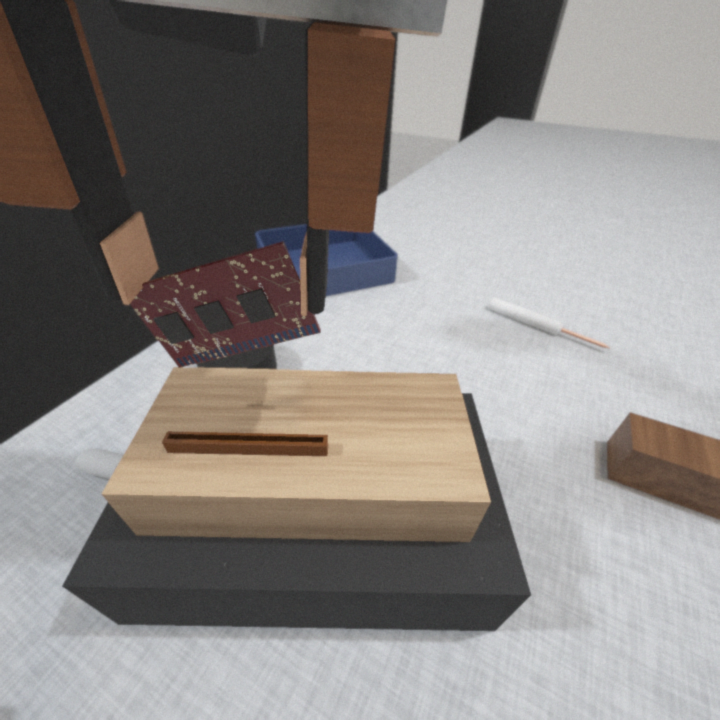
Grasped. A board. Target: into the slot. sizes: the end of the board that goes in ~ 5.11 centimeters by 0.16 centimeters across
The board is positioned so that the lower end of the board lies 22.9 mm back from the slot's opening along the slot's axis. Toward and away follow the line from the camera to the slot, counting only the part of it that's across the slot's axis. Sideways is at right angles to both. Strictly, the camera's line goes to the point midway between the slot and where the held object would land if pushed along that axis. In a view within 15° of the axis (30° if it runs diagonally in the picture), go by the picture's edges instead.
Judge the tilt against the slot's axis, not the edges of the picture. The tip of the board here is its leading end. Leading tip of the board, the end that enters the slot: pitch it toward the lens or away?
Away
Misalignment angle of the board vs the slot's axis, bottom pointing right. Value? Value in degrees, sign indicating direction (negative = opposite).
15
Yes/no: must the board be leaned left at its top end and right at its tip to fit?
no
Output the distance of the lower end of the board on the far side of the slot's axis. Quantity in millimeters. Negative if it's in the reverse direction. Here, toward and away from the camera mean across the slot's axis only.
16.7
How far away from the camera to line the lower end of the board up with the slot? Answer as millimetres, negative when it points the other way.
-16.7
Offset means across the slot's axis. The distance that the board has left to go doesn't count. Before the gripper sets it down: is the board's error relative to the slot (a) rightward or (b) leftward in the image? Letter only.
a
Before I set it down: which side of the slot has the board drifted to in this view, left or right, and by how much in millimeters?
Right, 7.7 millimeters
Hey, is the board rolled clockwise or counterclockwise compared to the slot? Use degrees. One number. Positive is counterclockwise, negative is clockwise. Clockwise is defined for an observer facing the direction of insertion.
1
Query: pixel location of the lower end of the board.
(248, 349)
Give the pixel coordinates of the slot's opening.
(245, 438)
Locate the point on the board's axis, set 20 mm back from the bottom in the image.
(217, 298)
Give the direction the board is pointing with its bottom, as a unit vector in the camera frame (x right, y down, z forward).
[0.28, 0.76, 0.59]
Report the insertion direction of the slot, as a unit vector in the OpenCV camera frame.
[-0.02, 0.75, 0.66]
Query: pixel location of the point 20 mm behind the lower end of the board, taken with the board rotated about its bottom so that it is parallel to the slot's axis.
(236, 297)
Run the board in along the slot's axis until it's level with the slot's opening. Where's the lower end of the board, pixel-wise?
(259, 397)
